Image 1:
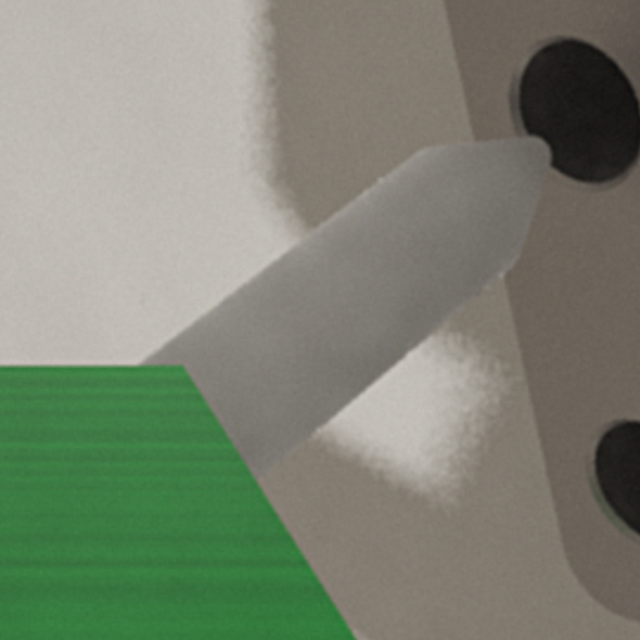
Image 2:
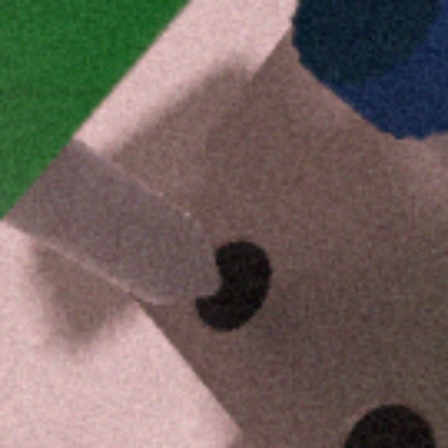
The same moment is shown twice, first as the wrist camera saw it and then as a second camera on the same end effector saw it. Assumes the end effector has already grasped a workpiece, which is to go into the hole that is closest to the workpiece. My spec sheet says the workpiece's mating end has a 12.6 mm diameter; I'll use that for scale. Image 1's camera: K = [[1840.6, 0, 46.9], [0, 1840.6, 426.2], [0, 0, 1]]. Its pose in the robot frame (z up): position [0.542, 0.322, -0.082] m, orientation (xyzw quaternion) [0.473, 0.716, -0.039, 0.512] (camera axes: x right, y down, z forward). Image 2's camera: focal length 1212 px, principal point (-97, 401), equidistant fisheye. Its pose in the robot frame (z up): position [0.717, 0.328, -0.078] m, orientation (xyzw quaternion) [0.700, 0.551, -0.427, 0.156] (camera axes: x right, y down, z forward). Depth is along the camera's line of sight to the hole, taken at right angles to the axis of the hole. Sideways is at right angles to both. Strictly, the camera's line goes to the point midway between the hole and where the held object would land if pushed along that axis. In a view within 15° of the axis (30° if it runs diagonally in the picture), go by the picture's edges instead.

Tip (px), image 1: (535, 152)
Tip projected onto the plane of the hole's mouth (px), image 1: (570, 133)
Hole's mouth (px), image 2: (229, 283)

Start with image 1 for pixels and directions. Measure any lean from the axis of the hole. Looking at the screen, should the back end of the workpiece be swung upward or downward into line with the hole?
upward

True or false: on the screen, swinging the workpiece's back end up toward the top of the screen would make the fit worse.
False
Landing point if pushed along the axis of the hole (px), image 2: (231, 295)
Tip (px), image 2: (211, 284)
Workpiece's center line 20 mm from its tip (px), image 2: (130, 234)
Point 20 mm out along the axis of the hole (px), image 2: (137, 234)
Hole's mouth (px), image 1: (574, 115)
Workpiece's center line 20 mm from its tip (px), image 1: (397, 263)
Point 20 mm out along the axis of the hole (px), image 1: (420, 200)

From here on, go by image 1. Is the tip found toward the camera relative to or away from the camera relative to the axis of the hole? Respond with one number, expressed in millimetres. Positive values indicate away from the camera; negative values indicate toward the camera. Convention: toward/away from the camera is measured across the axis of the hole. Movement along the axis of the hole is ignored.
+1.4

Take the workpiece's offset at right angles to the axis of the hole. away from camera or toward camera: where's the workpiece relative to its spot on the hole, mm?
away from camera, 1.4 mm
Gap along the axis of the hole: 4.7 mm

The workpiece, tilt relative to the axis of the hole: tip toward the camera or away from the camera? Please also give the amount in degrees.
1 degree away
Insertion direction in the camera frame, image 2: [0.77, 0.25, 0.59]
